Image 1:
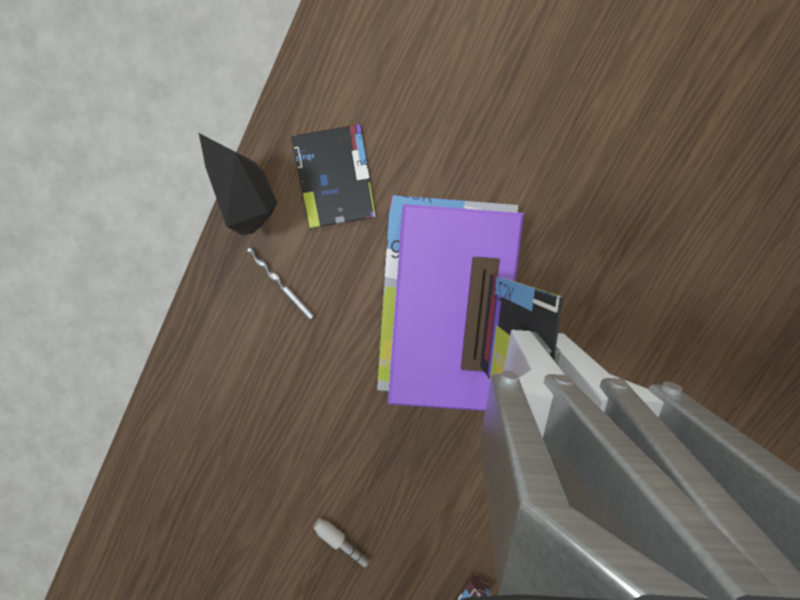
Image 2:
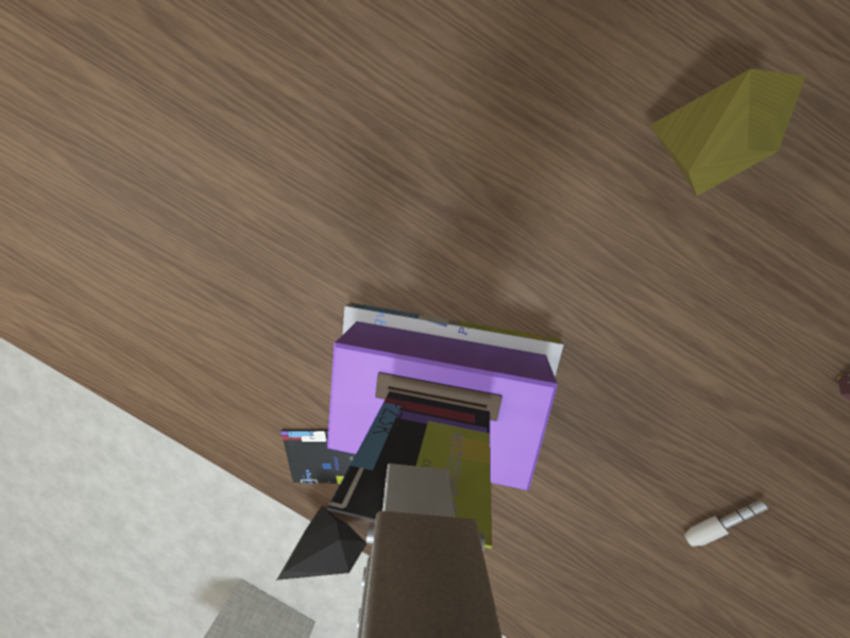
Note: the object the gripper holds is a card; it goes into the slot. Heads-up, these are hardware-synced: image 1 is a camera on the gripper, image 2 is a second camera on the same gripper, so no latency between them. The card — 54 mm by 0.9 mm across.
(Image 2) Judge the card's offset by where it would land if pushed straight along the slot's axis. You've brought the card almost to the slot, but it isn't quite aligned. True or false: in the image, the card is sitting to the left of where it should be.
False

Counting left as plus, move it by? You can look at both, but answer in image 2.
1.4 mm

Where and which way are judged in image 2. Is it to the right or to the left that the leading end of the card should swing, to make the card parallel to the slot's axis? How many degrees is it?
1° left

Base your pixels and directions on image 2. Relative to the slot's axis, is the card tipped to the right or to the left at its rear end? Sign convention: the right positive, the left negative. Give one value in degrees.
-1

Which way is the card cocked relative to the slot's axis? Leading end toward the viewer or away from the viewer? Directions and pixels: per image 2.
away

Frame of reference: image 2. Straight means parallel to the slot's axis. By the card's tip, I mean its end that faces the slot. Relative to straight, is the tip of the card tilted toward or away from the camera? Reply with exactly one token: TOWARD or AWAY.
AWAY

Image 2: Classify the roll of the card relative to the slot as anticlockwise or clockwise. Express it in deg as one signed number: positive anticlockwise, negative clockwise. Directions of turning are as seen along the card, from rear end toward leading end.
0
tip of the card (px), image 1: (485, 321)
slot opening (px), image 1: (480, 315)
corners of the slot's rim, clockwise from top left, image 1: (483, 271), (486, 271), (476, 357), (474, 357)
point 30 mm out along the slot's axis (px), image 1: (492, 328)
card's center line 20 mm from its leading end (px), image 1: (495, 329)
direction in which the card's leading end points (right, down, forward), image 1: [-0.03, -0.16, 0.99]
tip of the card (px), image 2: (438, 401)
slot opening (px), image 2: (437, 397)
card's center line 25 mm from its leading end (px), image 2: (432, 426)
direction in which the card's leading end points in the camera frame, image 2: [0.15, -0.27, 0.95]
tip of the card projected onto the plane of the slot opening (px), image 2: (440, 394)
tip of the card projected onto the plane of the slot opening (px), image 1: (482, 318)

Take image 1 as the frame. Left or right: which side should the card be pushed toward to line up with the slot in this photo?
left

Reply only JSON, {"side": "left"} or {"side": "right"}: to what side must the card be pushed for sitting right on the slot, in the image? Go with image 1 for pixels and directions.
{"side": "left"}
